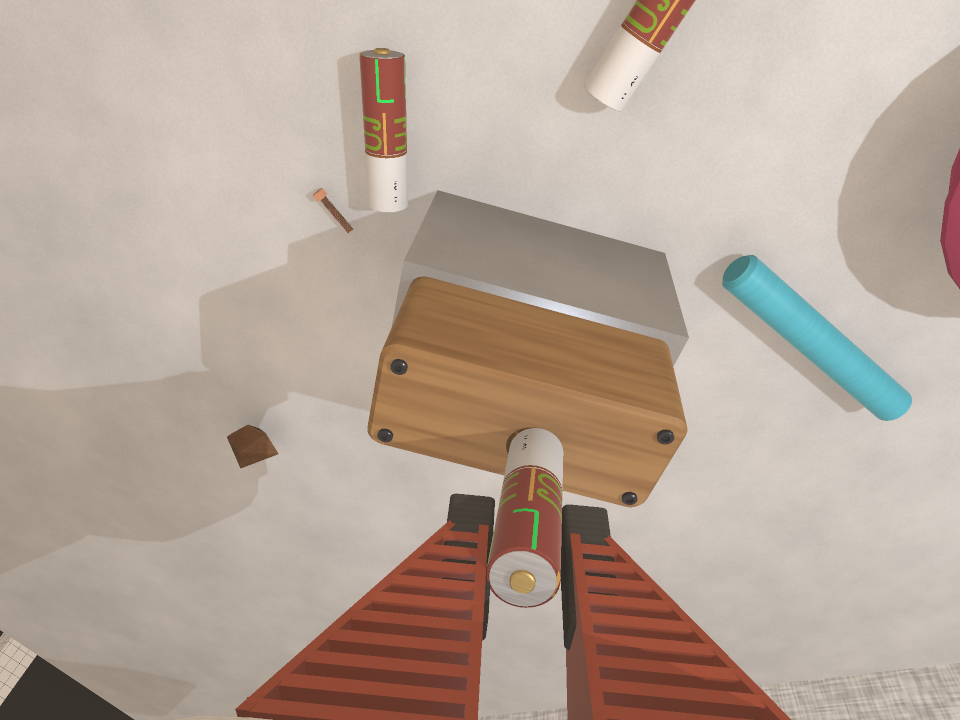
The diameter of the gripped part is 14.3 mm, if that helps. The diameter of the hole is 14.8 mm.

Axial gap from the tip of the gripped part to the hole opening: 2 mm
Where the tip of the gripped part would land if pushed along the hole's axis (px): (536, 446)
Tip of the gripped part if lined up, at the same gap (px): (532, 452)
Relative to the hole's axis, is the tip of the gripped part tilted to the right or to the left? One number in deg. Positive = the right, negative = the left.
+1
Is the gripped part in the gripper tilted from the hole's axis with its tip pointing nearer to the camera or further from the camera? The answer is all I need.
Further
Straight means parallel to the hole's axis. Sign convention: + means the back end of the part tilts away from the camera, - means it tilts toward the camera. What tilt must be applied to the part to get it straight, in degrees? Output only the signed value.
+15
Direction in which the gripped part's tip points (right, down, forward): [0.14, -0.35, 0.93]
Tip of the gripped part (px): (536, 451)
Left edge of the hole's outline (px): (505, 445)
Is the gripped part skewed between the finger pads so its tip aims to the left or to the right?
Right
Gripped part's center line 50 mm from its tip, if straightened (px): (525, 625)
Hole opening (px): (533, 447)
